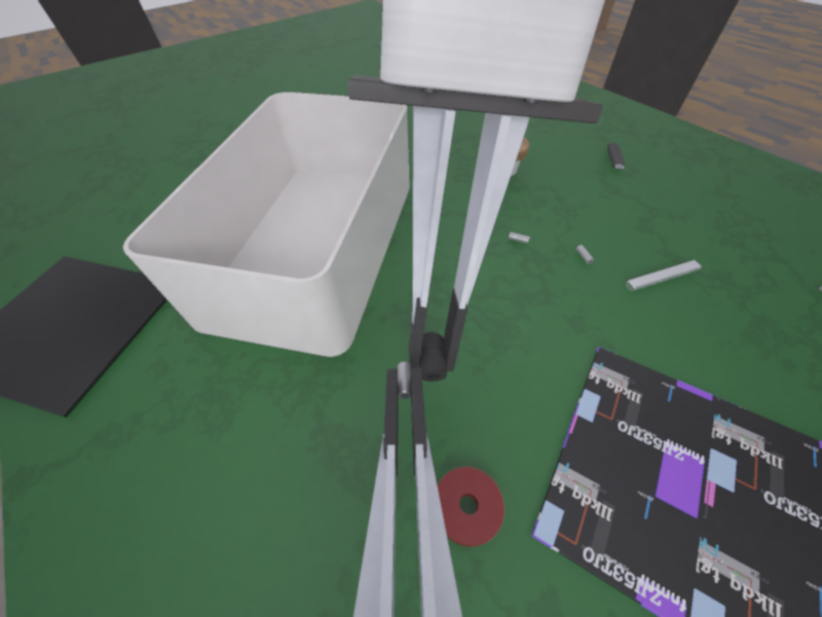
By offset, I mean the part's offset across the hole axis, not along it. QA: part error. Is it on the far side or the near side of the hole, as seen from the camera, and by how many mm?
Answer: Near side, 16.9 mm

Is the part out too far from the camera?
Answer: No

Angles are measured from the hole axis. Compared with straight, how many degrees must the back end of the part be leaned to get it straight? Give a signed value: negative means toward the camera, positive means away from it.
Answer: +14.0°

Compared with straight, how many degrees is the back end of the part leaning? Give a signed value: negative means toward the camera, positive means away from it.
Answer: -14.0°

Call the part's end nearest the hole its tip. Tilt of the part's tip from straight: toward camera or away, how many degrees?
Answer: Away, 14.0°

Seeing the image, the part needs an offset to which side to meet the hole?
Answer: The right

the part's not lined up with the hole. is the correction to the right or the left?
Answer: to the right
